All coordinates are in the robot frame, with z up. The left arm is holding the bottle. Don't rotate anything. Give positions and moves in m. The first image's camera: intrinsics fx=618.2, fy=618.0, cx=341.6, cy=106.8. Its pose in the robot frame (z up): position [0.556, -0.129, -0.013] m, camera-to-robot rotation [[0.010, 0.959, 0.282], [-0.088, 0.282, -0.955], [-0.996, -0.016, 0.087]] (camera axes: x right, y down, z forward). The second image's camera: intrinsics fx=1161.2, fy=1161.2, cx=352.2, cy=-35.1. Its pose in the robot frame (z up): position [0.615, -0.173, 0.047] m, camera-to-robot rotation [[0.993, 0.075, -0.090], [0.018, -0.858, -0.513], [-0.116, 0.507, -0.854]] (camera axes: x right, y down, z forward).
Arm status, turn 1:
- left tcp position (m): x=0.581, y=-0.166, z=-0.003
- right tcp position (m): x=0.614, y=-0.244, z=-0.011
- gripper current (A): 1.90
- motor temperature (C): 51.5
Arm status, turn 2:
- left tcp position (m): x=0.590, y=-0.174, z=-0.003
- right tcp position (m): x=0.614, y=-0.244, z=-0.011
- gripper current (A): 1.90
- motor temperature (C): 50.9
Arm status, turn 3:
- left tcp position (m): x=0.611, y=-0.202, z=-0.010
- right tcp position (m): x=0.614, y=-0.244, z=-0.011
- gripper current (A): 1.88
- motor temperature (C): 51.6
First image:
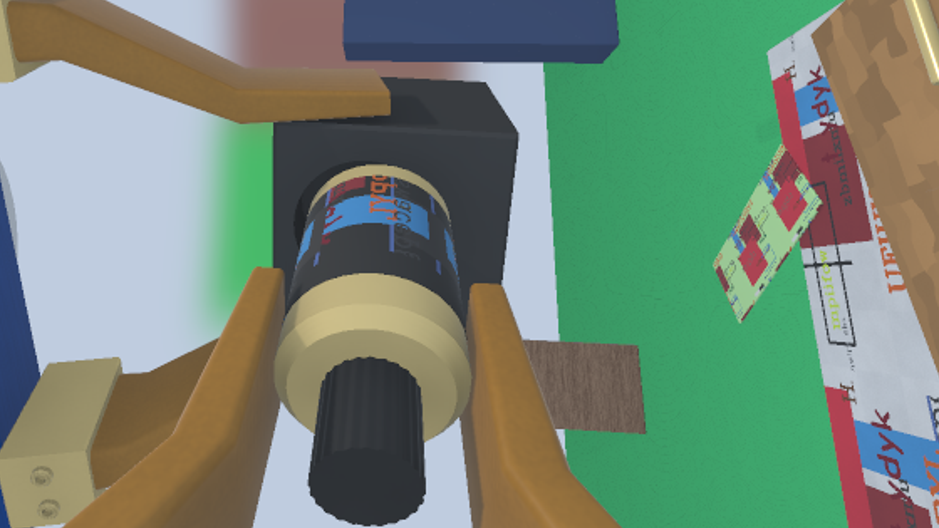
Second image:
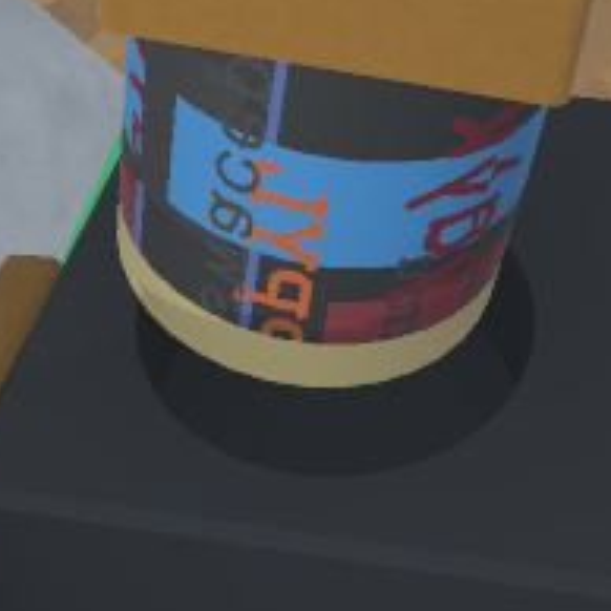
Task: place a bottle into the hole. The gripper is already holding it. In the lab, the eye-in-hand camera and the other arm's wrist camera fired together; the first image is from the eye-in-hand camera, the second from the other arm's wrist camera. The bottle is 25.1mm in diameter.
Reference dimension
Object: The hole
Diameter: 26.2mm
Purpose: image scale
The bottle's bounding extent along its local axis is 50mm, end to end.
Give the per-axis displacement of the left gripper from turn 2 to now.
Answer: x=0.021, y=-0.028, z=-0.007
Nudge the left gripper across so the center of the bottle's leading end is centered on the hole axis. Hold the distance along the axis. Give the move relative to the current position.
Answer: x=0.002, y=0.000, z=0.003
